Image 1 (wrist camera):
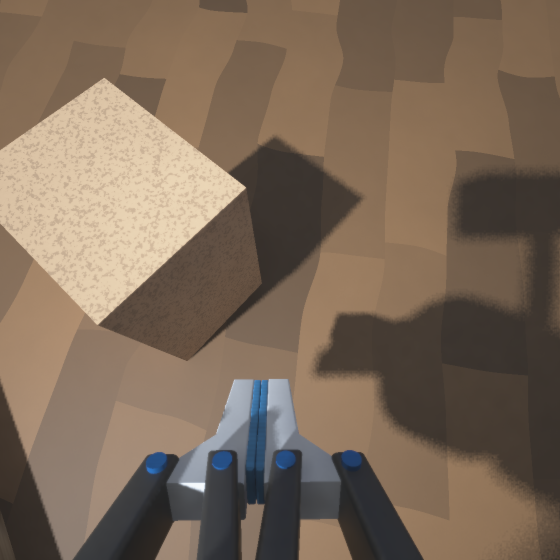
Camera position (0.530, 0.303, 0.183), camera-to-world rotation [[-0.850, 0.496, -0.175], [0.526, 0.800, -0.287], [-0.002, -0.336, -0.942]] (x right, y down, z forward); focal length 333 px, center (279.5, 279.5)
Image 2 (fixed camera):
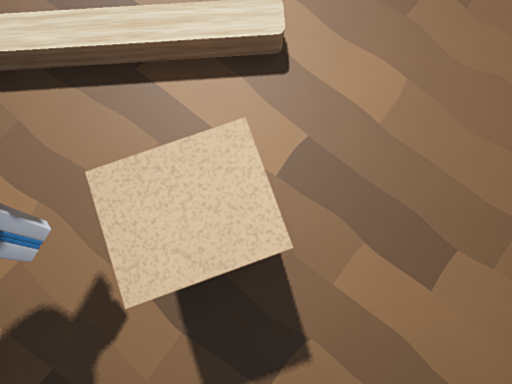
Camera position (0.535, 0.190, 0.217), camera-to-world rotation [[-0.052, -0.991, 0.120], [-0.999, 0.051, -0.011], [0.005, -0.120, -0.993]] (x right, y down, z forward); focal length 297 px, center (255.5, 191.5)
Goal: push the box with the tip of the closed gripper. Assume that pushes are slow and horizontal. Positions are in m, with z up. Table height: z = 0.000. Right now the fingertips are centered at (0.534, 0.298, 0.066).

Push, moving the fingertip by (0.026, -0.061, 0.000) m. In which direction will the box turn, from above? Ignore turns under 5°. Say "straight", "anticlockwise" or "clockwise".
clockwise

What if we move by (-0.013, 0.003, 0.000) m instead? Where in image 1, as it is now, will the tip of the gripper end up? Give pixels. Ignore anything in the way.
(298, 381)

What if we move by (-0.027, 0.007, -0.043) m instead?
(325, 376)
